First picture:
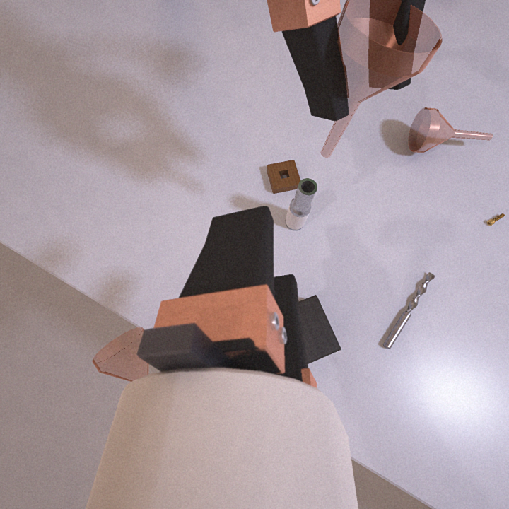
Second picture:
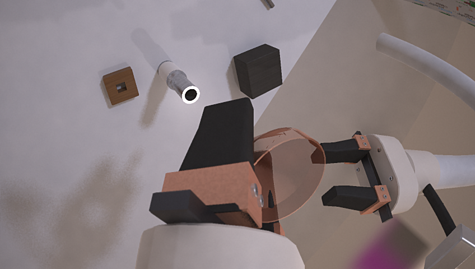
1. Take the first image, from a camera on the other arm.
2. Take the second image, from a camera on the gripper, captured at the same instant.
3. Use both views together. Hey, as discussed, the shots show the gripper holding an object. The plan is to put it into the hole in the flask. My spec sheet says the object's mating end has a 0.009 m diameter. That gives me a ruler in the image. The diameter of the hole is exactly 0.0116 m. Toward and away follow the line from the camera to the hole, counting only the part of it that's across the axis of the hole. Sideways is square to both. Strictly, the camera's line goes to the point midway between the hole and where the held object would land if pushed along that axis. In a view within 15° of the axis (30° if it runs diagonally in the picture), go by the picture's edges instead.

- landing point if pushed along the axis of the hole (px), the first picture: (310, 190)
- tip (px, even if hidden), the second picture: (222, 119)
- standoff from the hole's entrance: 0.0501 m
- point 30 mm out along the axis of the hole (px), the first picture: (315, 166)
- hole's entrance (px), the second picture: (190, 94)
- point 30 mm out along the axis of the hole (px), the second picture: (205, 110)
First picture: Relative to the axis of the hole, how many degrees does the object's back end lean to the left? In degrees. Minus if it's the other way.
-4
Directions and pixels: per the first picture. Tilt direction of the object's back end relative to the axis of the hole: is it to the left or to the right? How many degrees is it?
4 degrees right
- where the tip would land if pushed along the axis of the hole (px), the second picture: (194, 92)
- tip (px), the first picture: (325, 153)
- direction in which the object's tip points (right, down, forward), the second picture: [-0.41, -0.41, 0.82]
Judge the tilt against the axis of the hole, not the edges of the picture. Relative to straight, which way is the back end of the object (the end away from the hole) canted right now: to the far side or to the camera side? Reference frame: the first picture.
Far side
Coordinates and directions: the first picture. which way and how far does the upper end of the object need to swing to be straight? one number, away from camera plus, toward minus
-11°
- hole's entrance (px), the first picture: (307, 186)
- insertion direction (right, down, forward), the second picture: [-0.52, -0.52, 0.68]
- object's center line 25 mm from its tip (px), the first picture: (340, 123)
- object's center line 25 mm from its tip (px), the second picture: (236, 133)
